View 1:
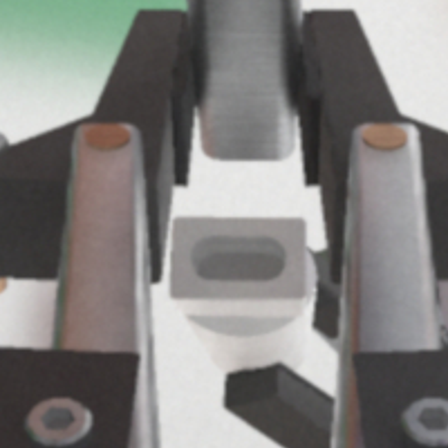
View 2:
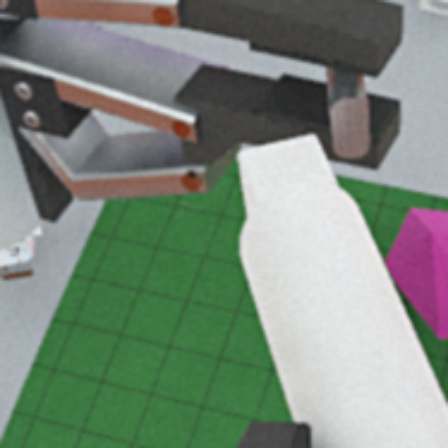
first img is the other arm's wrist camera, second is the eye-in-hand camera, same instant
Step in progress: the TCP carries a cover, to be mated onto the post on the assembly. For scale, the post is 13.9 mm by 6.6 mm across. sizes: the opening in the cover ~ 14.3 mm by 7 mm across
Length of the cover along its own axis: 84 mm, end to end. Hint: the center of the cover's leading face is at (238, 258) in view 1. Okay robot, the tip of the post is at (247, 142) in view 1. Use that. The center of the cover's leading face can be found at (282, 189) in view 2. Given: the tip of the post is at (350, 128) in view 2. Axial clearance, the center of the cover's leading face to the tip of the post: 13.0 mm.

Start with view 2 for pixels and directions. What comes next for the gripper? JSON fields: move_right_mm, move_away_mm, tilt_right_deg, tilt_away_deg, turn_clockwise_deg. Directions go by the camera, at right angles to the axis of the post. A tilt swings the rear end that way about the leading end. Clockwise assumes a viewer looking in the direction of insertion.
{"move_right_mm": 12.5, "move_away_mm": -1.4, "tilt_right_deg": -12, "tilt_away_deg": 2, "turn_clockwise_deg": 0}
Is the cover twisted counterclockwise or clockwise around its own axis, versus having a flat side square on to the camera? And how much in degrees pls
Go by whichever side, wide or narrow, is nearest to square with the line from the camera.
Clockwise, 10 deg
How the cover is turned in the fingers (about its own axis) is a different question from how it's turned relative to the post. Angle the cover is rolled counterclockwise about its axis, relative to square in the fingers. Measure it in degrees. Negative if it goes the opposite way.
0
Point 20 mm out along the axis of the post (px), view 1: (249, 208)
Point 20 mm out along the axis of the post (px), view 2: (359, 205)
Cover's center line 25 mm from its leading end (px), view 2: (321, 291)
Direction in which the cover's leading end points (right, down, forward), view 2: [-0.31, -0.75, 0.59]
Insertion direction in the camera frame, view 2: [-0.10, -0.80, 0.59]
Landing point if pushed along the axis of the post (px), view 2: (280, 140)
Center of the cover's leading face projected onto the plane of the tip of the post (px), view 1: (236, 217)
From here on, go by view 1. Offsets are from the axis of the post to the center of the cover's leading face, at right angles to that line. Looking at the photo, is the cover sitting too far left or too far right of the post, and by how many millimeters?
Too far left, 2.1 mm
